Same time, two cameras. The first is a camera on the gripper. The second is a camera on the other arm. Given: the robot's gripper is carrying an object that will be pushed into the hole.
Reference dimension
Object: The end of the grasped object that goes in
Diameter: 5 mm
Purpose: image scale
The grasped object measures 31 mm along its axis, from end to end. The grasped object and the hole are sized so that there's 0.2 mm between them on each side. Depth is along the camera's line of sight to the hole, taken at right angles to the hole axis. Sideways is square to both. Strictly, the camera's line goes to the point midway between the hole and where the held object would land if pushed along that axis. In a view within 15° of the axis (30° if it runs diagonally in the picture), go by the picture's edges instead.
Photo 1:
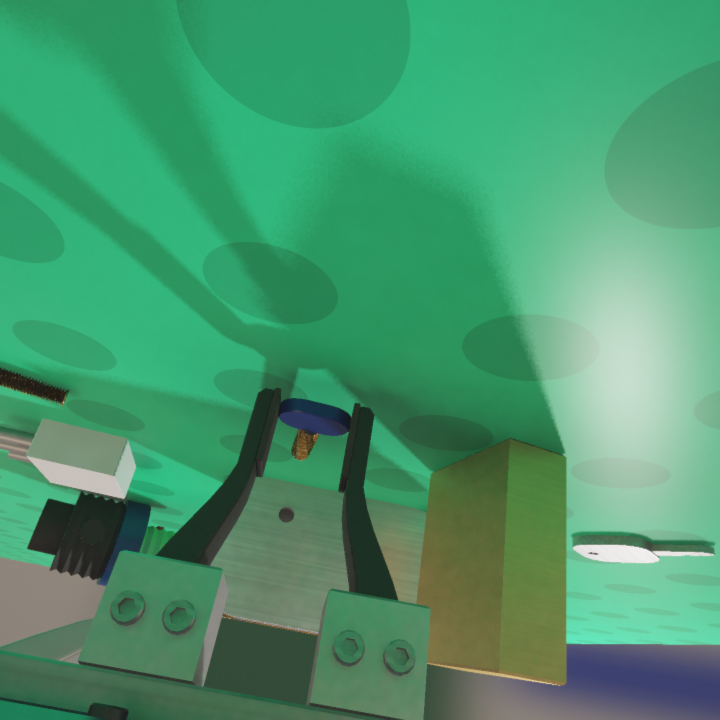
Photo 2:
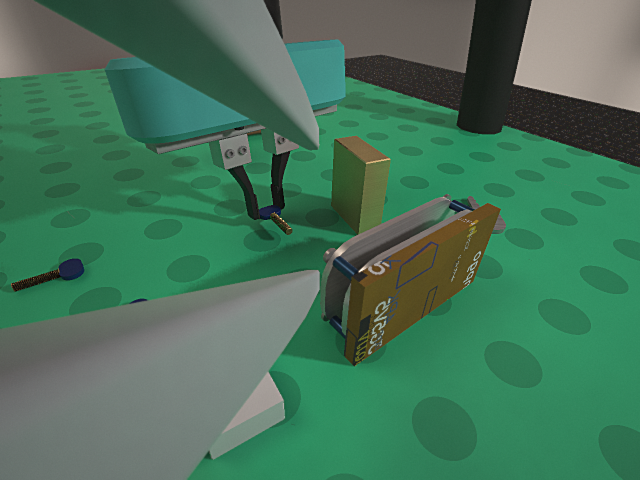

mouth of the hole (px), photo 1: (286, 514)
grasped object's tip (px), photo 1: (300, 451)
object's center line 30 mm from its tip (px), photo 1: (317, 411)
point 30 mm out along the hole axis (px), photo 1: (290, 494)
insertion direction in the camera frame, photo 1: [-0.16, 0.44, 0.88]
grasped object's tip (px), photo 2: (289, 231)
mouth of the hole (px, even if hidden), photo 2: (362, 287)
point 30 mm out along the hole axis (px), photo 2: (323, 256)
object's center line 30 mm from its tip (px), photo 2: (266, 209)
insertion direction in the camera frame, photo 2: [0.61, 0.48, -0.63]
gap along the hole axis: 63.6 mm
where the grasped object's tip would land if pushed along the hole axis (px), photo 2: (361, 292)
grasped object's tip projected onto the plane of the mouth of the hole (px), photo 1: (289, 505)

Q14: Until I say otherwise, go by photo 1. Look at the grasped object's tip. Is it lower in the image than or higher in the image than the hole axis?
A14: higher

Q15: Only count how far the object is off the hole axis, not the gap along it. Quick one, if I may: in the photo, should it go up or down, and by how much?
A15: Down, 3.3 mm

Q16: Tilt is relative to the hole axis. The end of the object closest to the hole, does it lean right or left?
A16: It leans left.

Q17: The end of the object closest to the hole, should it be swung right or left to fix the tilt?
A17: It should be swung right.

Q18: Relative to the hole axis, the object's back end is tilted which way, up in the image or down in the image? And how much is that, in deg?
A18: down, 1°
